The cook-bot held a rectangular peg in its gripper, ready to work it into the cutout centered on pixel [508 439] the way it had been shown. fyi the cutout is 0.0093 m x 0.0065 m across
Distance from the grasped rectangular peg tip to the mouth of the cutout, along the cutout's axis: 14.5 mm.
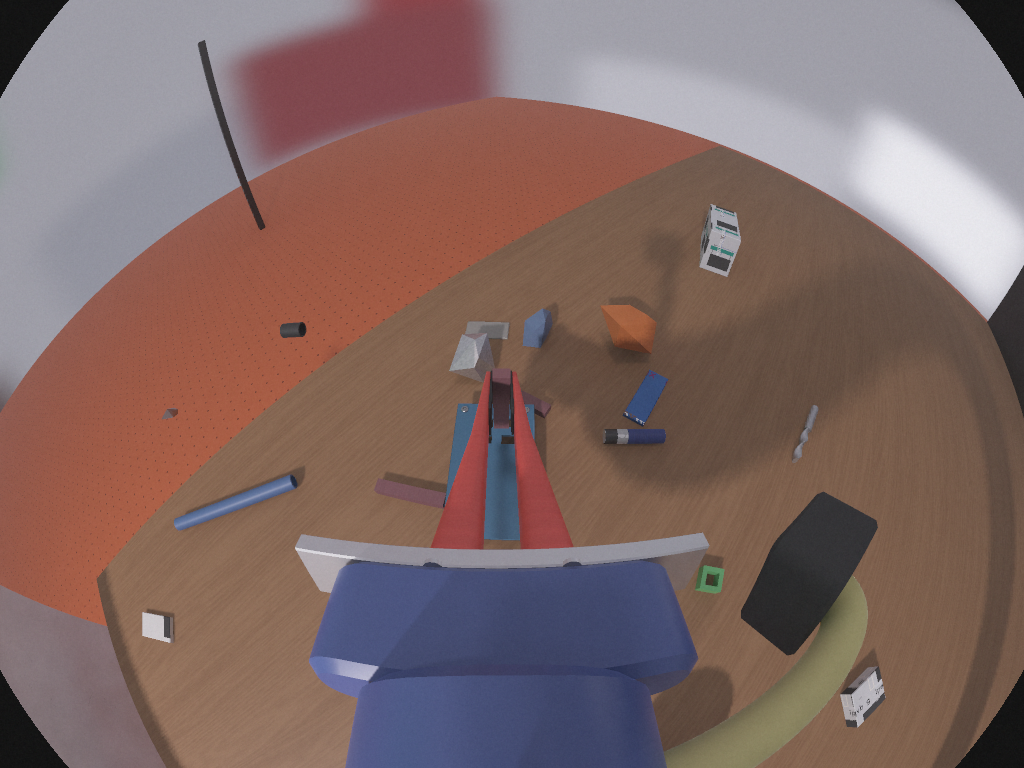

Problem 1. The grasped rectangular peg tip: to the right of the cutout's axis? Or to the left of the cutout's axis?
left

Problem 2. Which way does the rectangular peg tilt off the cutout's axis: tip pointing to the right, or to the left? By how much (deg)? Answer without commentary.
3° left

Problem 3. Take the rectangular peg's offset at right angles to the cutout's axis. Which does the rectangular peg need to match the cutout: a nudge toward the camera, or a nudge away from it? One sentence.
It needs a nudge toward the camera.

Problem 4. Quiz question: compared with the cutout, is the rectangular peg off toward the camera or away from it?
Away from it

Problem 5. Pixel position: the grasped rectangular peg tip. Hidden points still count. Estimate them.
(501, 424)

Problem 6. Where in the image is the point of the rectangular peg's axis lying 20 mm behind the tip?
(501, 405)

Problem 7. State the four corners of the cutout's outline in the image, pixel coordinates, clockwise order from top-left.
(501, 435), (516, 435), (515, 444), (501, 443)

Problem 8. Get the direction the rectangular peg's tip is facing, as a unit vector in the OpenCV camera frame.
[-0.02, 0.61, 0.79]

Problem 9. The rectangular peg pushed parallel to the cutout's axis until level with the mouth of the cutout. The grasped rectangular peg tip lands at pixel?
(502, 435)

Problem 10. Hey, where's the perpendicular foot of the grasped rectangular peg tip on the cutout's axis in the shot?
(507, 428)
